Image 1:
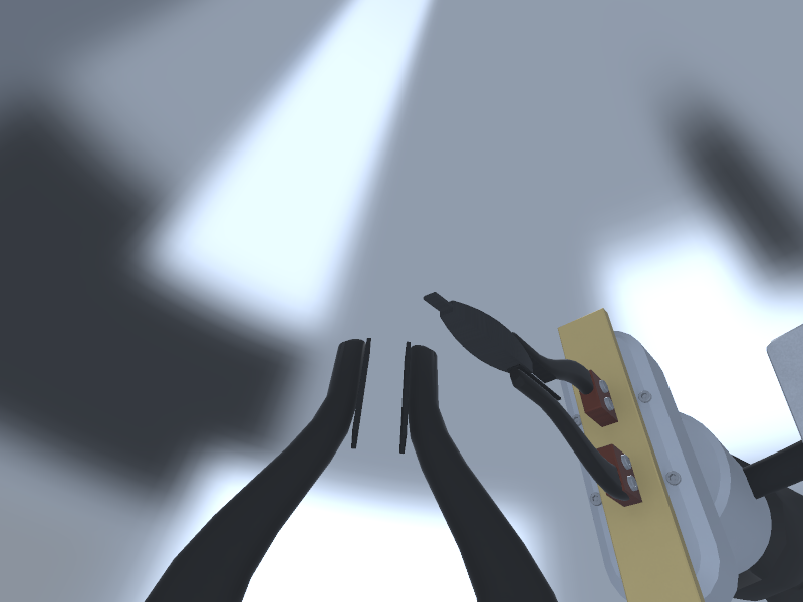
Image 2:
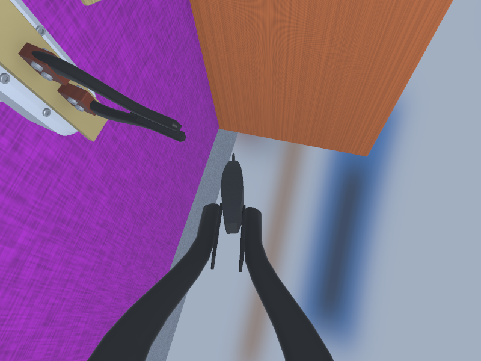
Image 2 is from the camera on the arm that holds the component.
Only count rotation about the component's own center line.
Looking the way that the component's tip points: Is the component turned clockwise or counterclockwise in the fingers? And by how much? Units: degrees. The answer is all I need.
counterclockwise, 9°
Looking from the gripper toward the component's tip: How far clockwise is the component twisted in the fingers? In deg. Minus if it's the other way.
-9
